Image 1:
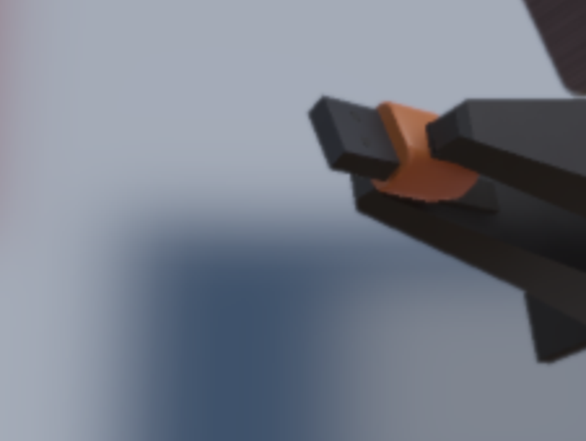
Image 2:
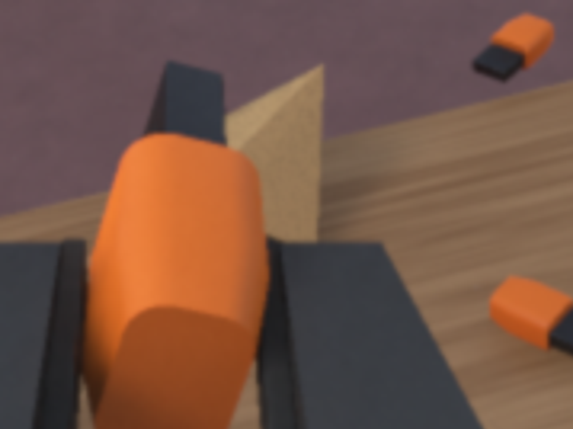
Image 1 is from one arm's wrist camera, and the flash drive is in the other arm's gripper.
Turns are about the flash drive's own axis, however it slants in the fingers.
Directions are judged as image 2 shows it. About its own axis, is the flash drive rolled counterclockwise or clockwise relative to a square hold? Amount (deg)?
Clockwise, 15°
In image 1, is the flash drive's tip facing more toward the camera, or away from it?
Toward
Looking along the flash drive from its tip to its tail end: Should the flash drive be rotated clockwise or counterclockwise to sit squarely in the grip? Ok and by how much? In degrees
Clockwise, 15°
